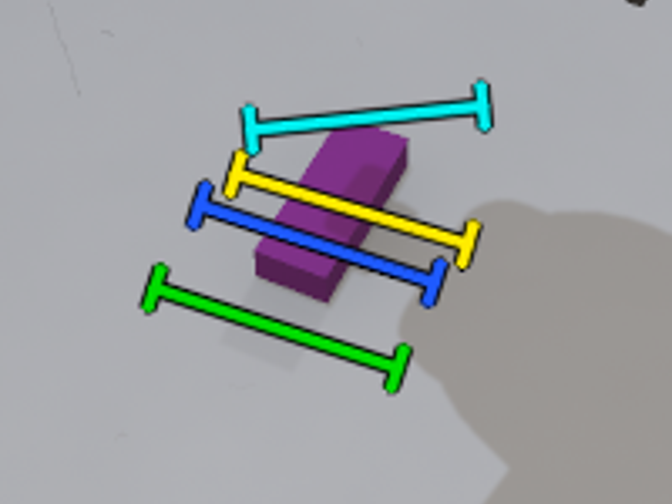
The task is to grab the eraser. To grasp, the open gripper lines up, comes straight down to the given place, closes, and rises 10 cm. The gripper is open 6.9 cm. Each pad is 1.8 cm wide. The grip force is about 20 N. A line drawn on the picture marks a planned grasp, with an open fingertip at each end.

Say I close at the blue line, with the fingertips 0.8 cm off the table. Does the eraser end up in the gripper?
Yes
